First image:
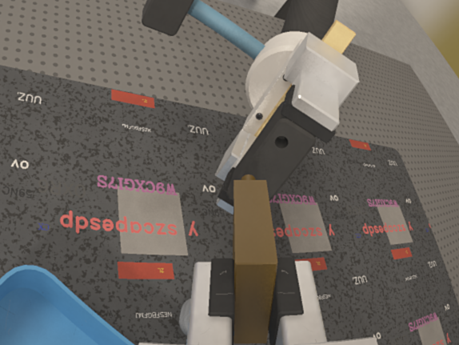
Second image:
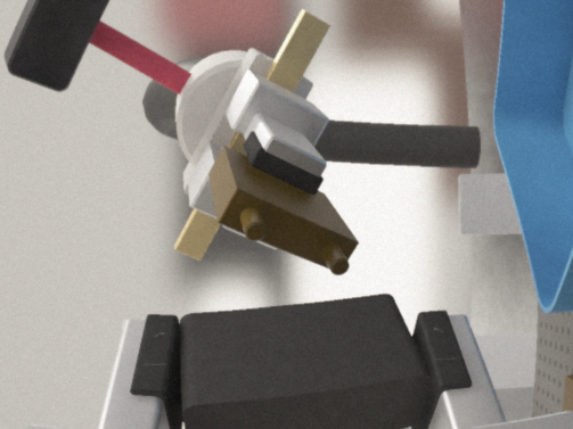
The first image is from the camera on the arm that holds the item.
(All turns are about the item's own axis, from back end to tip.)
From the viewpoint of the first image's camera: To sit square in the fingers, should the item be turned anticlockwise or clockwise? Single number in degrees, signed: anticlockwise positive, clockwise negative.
0

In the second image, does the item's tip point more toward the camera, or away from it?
toward

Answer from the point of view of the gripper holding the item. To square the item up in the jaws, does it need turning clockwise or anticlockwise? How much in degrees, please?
0 degrees

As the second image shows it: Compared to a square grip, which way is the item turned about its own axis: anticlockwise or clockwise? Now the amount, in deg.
0 degrees
